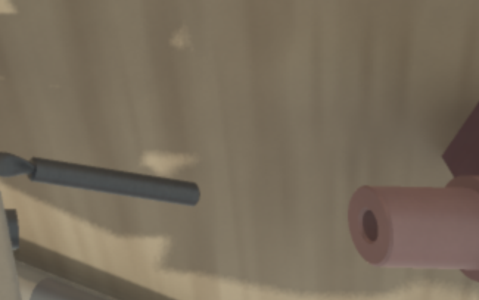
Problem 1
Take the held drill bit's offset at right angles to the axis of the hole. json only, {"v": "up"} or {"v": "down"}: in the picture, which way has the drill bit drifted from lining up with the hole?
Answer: {"v": "up"}
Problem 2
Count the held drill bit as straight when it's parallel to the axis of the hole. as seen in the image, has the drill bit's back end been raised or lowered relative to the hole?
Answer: it's been raised.
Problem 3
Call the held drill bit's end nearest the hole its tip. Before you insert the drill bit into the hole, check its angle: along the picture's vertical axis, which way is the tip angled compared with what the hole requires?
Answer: Down
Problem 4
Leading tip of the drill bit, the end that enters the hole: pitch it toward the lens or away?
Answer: Toward the lens
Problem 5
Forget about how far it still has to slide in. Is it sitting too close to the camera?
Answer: Yes
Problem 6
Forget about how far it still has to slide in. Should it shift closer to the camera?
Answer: No
